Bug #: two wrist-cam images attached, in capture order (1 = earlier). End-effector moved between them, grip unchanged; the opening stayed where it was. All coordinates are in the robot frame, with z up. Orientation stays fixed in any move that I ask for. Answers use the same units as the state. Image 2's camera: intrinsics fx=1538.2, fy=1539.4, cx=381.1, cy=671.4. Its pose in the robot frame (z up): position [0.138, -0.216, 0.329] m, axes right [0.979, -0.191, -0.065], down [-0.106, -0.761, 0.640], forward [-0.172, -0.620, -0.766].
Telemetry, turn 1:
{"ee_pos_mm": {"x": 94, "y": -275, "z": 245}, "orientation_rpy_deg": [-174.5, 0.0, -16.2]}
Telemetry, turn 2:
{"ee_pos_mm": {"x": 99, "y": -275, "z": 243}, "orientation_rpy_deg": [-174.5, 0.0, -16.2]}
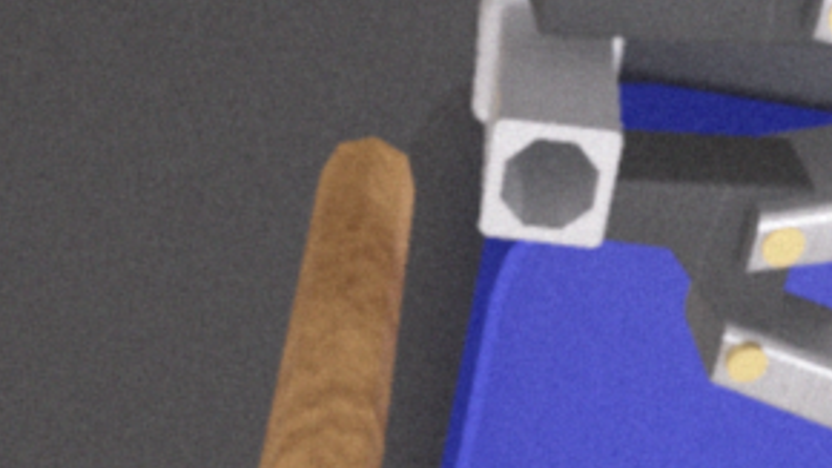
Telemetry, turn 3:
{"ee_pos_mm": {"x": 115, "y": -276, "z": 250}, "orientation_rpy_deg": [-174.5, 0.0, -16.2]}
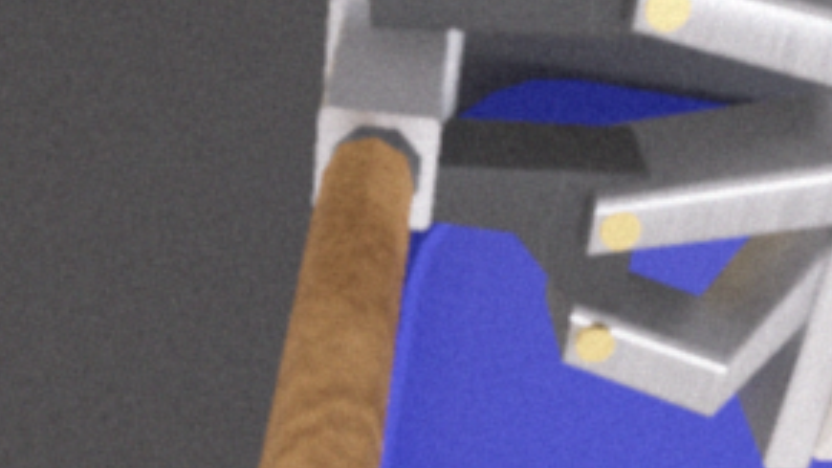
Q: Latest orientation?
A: [-174.5, 0.0, -16.2]

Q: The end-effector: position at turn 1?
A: {"x": 94, "y": -275, "z": 245}

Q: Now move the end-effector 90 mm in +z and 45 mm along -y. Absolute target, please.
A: {"x": 115, "y": -321, "z": 340}
